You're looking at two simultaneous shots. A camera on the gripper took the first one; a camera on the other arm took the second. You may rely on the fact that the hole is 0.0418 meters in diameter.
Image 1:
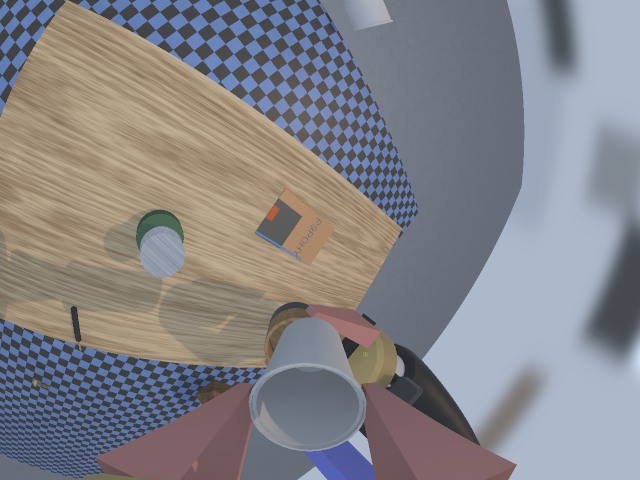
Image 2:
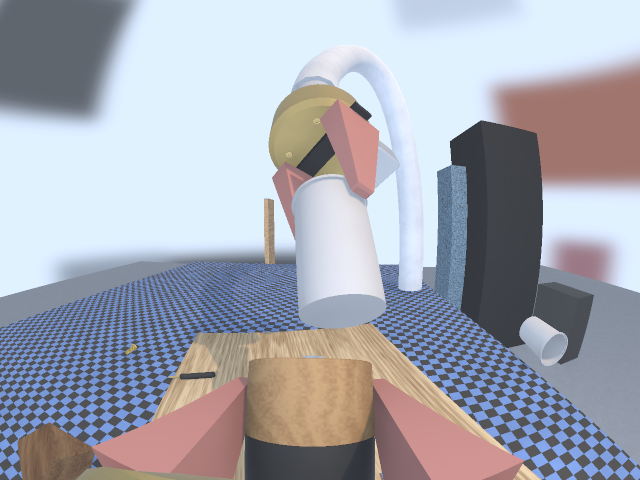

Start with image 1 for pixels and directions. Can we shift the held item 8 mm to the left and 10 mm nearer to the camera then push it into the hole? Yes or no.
No. That move goes the wrong way. Tilt the held item's back end 6 deg to the right, pivoting on its tip. Move the held item 8 mm to the left and 10 mm further from the camera. Then guide it straight in.
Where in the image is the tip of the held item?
(310, 346)
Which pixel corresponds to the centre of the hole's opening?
(297, 349)
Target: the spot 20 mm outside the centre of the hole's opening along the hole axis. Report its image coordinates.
(299, 361)
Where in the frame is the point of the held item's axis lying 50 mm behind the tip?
(308, 391)
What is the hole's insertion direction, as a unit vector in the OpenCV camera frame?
[-0.12, 0.02, 0.99]
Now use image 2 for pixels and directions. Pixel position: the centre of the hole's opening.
(310, 366)
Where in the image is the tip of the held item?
(343, 313)
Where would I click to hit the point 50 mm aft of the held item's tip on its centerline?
(332, 224)
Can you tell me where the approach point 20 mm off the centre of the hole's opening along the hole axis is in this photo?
(310, 317)
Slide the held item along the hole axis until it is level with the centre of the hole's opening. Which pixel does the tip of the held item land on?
(344, 366)
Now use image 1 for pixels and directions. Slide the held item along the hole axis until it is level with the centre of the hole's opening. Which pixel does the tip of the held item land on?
(307, 333)
